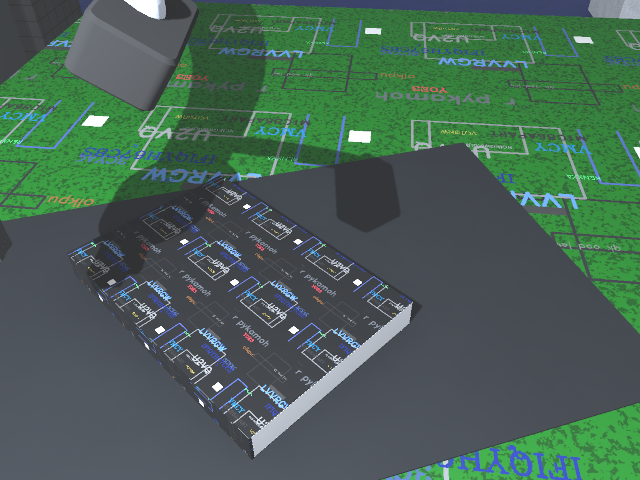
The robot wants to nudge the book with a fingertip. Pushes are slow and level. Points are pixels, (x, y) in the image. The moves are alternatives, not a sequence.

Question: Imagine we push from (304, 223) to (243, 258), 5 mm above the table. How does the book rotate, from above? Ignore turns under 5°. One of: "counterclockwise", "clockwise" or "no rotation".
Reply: counterclockwise

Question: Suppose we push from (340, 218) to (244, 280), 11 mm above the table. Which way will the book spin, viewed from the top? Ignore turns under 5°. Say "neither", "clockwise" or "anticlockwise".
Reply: neither

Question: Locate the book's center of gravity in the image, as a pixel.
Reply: (233, 287)

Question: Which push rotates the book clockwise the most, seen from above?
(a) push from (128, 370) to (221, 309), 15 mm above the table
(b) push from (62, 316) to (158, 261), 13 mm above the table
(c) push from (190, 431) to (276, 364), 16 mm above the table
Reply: (b)

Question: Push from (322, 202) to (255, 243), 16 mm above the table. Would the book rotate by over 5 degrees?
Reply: Yes.

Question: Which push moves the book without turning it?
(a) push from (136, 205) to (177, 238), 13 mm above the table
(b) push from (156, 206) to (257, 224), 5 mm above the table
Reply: (a)
